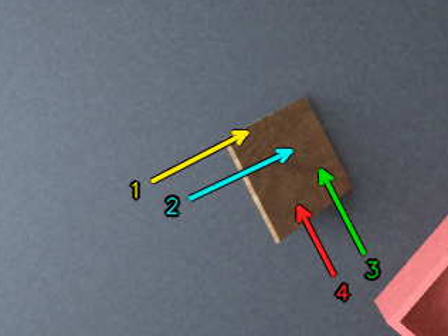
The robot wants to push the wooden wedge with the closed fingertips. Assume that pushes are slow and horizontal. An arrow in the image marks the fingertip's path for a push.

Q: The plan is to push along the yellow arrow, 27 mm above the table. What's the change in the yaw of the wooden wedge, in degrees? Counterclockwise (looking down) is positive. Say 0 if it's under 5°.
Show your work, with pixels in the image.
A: The push goes from [152, 181] to [246, 132].
In the image, it goes mostly right.
The center of mass is at [279, 169].
The push's line passes above the center of mass.
Pushing right, above the center of mass, turns it clockwise.
Answer: -29
